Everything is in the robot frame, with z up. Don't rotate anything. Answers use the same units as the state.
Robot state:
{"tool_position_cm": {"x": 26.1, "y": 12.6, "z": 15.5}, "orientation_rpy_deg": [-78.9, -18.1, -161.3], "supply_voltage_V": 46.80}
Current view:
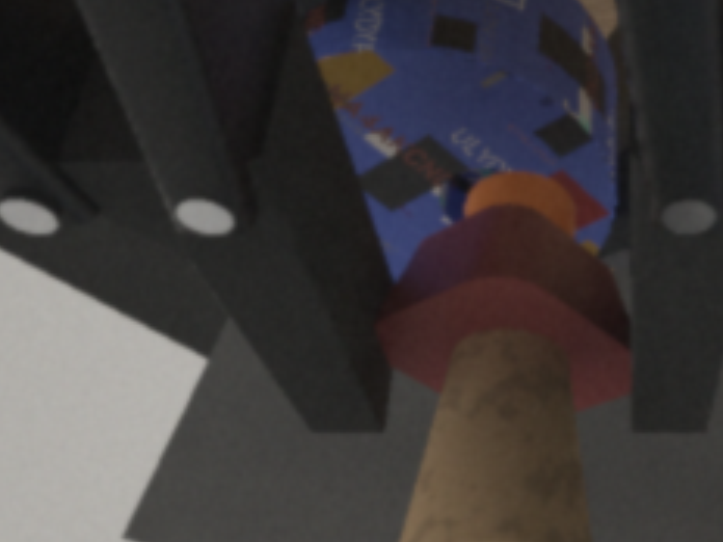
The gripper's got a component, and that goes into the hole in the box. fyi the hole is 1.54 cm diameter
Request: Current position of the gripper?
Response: {"x": 26.1, "y": 12.6, "z": 15.5}
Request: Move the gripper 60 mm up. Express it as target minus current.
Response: {"x": 0.0, "y": 0.0, "z": 6.0}
